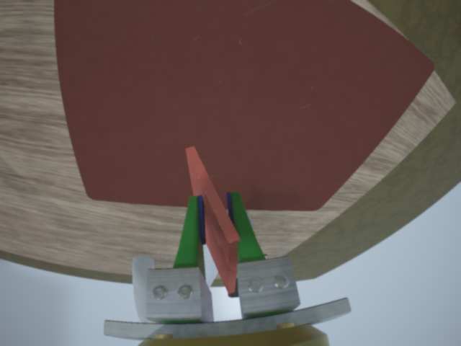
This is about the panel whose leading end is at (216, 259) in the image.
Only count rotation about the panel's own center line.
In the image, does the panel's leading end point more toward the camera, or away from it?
Away

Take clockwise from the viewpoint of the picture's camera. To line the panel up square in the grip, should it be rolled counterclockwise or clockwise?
Clockwise
